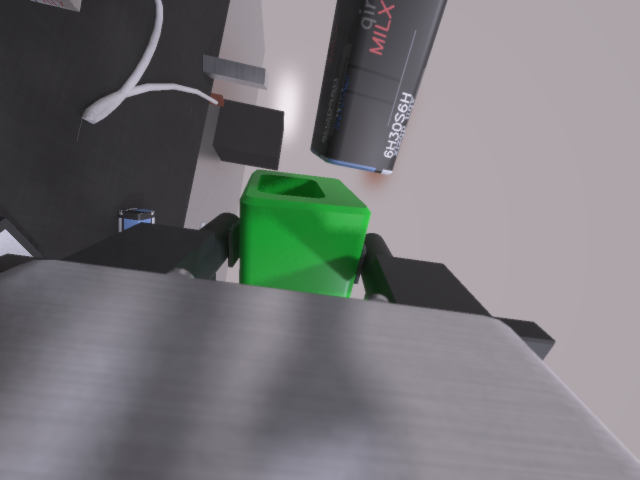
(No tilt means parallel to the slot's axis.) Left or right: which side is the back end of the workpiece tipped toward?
Right
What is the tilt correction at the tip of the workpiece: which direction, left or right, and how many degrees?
Right, 3°
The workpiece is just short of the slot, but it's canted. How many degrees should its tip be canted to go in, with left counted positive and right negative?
-3°
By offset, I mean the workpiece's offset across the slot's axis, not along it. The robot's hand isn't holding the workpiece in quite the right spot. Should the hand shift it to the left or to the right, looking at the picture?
It should shift it to the left.
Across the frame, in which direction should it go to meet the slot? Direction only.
left
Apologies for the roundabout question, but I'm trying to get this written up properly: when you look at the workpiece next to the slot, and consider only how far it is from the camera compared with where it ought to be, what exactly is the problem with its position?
It's too close to the camera
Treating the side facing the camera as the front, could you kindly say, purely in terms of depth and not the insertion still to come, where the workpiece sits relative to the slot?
In front of it
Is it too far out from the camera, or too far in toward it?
Too far in toward the camera, 8.1 mm.
